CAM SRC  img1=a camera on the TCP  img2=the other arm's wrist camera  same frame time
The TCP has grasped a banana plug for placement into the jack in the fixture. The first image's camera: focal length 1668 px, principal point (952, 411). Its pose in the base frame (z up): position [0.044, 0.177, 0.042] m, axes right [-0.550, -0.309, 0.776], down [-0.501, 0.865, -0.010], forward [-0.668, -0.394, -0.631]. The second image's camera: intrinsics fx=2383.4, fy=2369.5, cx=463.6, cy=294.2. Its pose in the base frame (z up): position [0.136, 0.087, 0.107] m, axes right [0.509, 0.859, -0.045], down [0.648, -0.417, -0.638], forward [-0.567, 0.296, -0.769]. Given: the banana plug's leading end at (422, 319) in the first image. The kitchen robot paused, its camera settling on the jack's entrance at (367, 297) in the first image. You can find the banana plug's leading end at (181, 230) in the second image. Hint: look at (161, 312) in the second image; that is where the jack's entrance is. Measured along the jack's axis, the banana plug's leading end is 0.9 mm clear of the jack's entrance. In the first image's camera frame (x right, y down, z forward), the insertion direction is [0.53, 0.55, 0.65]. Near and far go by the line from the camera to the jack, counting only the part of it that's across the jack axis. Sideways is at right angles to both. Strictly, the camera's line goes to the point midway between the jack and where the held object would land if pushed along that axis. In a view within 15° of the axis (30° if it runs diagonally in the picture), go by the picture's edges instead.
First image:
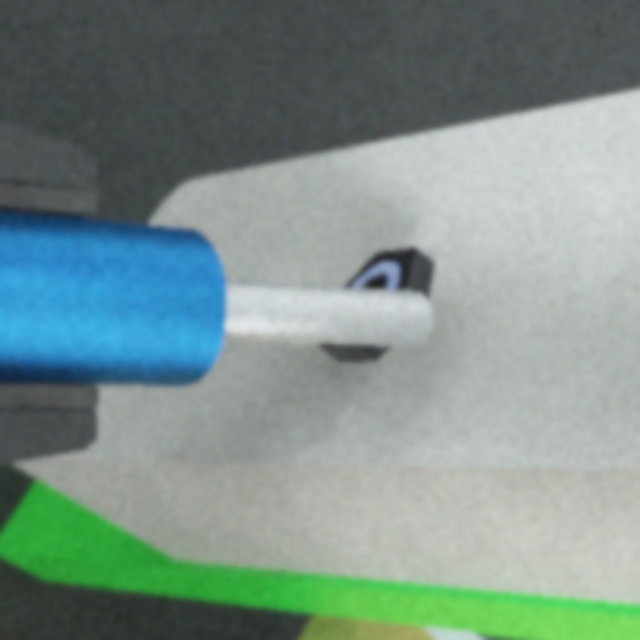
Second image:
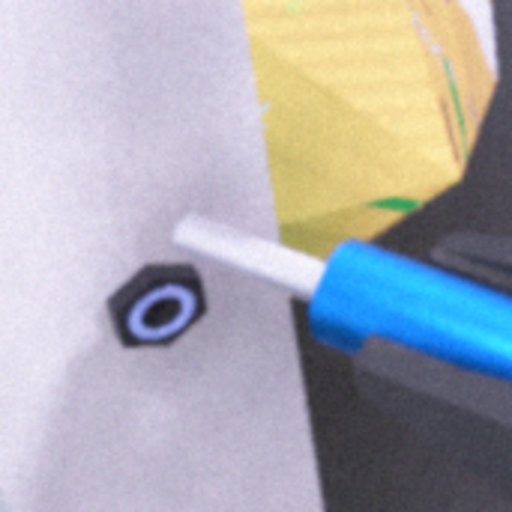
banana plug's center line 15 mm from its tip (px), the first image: (228, 309)
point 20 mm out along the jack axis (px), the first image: (154, 132)
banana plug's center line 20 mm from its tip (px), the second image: (356, 297)
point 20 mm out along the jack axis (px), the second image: (243, 452)
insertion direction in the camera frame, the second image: [-0.46, -0.67, 0.58]
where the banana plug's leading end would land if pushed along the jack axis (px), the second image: (177, 224)
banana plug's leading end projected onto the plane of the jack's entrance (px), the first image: (431, 326)

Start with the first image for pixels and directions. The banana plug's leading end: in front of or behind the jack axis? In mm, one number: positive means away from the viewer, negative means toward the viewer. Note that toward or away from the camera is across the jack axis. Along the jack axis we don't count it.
-12.1

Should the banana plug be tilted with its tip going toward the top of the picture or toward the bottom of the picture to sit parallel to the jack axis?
down

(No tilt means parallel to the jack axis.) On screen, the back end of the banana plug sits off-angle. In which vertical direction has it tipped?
Down

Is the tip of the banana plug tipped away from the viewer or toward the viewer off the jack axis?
away

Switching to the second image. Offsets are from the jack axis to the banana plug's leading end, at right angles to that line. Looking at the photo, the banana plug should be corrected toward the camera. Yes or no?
No

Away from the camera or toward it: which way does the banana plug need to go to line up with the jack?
away
